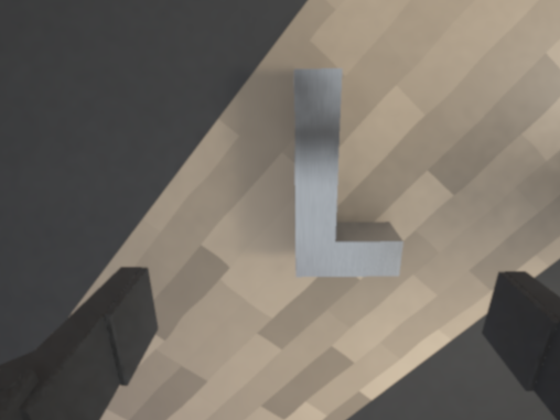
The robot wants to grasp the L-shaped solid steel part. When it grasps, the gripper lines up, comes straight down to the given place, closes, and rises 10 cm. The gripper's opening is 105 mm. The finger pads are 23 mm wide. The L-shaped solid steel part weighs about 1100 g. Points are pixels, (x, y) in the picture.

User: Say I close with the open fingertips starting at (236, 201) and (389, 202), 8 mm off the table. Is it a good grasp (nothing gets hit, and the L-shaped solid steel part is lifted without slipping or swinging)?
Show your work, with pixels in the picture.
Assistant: Way in: clear.
The fingers overlap it by 26 mm from their tips.
Width at the pads: 25 mm
Once gripped, the pads press on it head-on.
Weight: about 1100 g
Center of mass: (327, 196), 10 mm horizontally from the middle of where it's gripped
The pads can hold that.
Answer: Yes.
